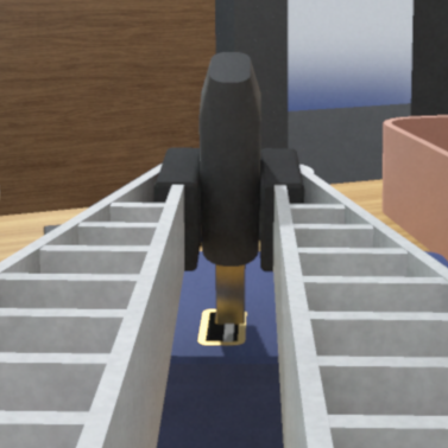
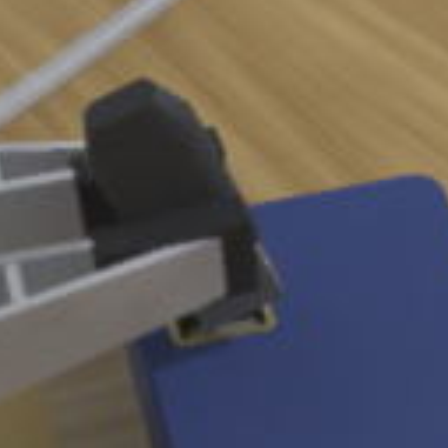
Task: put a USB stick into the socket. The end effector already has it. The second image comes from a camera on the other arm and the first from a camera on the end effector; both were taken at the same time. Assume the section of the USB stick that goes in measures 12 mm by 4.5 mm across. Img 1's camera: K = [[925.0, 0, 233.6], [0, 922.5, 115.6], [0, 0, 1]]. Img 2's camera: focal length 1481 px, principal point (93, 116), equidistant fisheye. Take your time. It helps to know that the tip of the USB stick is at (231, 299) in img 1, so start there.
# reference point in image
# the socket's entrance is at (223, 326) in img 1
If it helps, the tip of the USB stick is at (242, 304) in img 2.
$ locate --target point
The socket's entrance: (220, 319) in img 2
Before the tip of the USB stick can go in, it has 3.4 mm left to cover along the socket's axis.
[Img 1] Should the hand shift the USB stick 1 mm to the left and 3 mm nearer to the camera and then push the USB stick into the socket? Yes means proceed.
No. Swing the USB stick's rear end 20° further from the camera, pivoting on its lower end. Then make that move, and guide it straight in.
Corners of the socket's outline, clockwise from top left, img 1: (209, 311), (240, 311), (238, 342), (204, 342)
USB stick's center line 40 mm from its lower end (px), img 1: (230, 74)
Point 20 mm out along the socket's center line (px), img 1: (221, 202)
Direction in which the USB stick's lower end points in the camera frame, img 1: [0.00, 0.87, 0.49]
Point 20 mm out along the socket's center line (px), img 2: (214, 213)
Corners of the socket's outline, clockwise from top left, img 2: (173, 316), (259, 299), (268, 323), (180, 340)
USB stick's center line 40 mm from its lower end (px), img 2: (122, 109)
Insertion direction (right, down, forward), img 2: [0.10, 0.79, 0.61]
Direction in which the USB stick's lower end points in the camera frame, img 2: [0.42, 0.67, 0.61]
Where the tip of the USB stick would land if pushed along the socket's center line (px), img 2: (242, 321)
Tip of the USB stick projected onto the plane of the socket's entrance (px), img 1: (231, 319)
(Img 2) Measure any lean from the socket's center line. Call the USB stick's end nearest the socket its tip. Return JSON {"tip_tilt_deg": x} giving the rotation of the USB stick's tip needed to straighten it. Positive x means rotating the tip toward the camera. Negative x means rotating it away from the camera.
{"tip_tilt_deg": 5}
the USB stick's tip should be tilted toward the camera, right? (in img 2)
yes
